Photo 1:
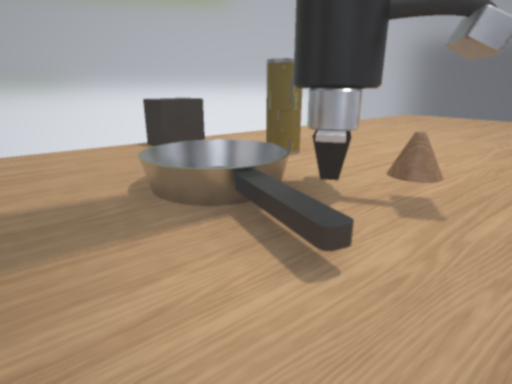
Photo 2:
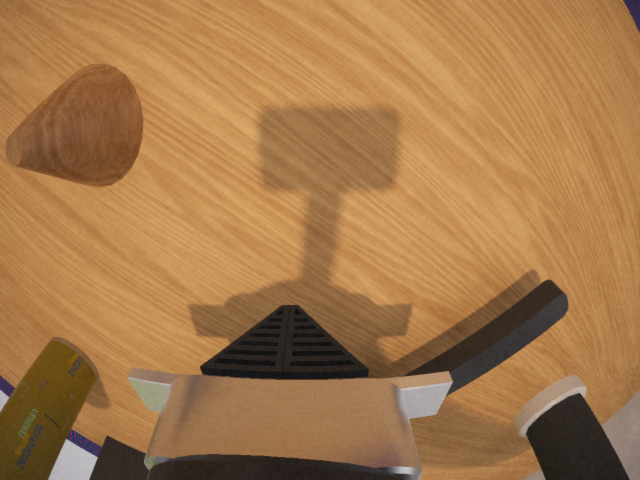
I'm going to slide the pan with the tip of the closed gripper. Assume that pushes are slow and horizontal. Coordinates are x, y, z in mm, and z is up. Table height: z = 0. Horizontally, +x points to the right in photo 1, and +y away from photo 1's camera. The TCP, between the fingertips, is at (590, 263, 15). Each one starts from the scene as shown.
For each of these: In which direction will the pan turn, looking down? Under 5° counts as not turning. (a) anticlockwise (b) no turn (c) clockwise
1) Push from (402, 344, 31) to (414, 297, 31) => a
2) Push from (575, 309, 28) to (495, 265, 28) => c
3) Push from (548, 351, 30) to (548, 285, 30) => c
